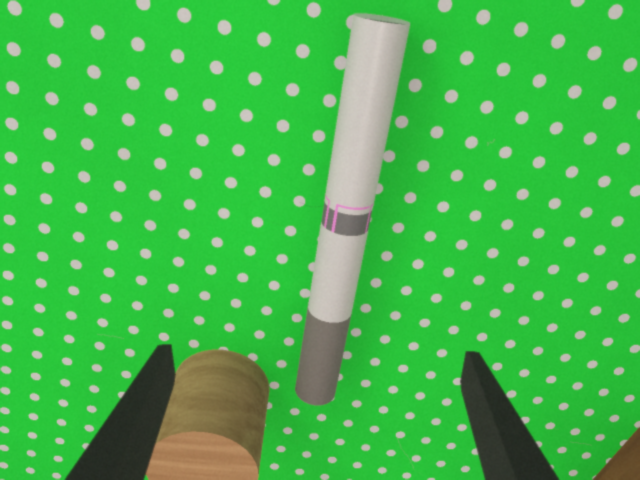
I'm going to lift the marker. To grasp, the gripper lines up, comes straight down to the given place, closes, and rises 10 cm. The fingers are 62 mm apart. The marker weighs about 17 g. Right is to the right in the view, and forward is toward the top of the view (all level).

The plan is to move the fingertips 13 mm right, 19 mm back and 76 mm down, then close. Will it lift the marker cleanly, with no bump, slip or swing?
Yes.

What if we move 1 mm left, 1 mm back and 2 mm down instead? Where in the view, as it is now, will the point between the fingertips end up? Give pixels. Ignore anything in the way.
(313, 359)

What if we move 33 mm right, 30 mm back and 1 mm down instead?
(455, 457)

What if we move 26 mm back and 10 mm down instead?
(318, 415)

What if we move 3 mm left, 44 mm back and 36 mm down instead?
(310, 394)
